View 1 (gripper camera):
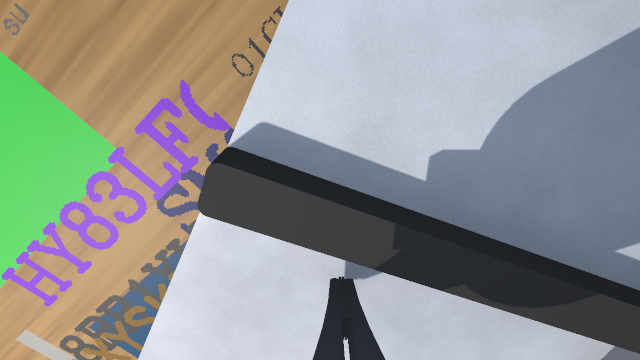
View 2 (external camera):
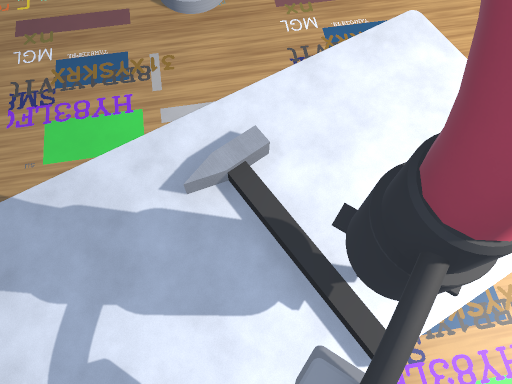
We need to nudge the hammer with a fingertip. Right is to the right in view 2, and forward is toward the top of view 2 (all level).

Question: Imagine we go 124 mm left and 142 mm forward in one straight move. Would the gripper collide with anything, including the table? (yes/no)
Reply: yes
